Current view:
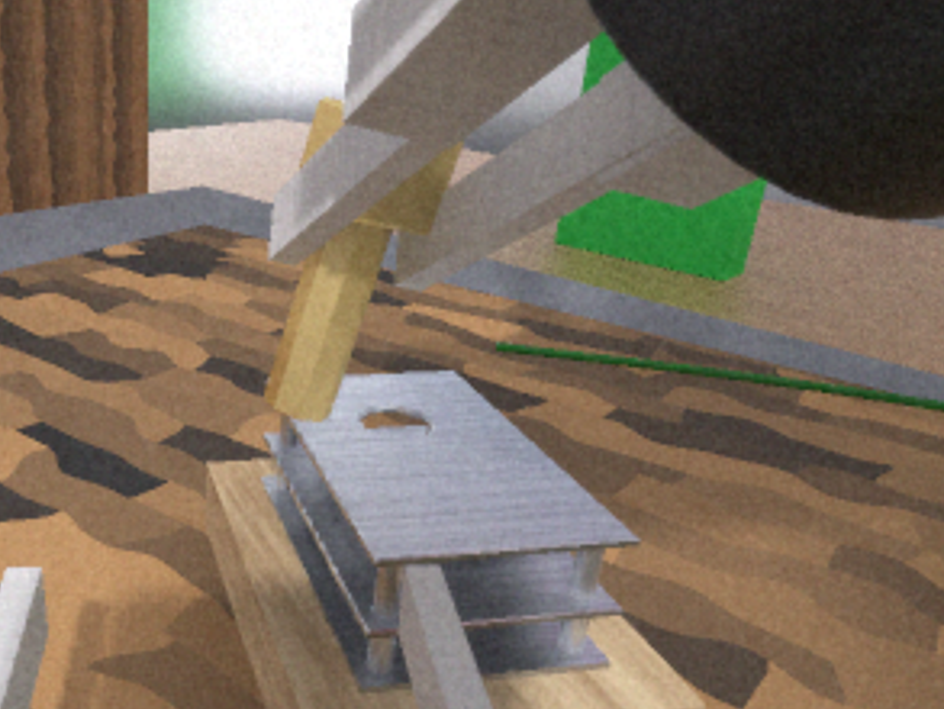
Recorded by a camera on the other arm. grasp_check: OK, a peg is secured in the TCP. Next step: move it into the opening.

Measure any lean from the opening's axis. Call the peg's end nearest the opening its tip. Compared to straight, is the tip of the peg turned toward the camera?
Yes
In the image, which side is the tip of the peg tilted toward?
Left
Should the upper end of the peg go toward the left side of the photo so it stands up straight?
Yes
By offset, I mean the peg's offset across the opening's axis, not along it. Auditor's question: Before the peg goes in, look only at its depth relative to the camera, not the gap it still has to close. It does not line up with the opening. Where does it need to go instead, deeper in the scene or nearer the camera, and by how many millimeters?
Deeper in the scene, 22.3 mm
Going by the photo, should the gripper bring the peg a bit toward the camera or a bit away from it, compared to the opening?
A bit away from the camera, 22.3 mm.
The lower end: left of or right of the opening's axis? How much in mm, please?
left, 21.7 mm
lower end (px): [296, 407]
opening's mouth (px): [396, 420]
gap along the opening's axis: 11.1 mm
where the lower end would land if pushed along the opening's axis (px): [293, 454]
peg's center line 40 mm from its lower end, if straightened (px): [309, 218]
